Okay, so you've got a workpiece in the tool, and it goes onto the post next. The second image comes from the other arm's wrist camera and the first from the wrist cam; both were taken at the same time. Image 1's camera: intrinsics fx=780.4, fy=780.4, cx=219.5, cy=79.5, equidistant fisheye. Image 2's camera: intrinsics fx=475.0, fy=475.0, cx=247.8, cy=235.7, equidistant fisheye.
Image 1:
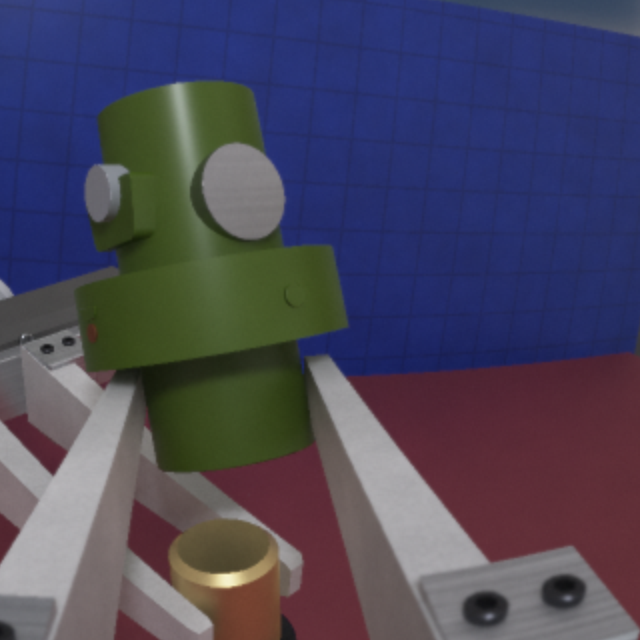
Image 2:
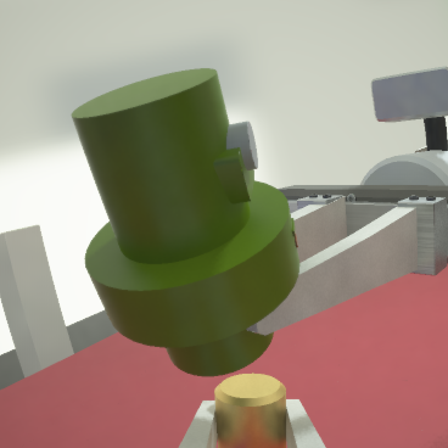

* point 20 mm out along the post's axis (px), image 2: (248, 329)
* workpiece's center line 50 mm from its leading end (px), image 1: (197, 234)
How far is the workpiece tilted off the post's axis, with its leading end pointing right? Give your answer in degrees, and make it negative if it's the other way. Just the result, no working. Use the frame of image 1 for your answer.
6.8
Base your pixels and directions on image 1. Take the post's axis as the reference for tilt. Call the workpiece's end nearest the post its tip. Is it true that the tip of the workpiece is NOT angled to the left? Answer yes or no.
yes
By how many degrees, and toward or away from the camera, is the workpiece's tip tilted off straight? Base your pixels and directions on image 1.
24.1 degrees, toward the camera.
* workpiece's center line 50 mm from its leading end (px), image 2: (175, 197)
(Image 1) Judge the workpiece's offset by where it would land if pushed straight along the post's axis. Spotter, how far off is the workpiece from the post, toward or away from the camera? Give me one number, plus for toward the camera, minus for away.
-9 mm
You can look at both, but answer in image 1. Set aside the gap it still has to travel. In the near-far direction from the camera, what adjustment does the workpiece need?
Move it nearer the camera.
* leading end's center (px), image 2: (220, 337)
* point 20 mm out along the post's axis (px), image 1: (218, 473)
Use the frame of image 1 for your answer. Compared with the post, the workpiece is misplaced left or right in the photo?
Right
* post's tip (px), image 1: (223, 545)
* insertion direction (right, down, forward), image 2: [0.03, 0.99, 0.12]
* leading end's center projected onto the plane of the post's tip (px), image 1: (240, 520)
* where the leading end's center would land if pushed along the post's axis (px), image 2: (223, 390)
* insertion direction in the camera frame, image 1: [0.05, 0.99, 0.09]
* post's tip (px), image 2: (250, 385)
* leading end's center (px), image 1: (236, 454)
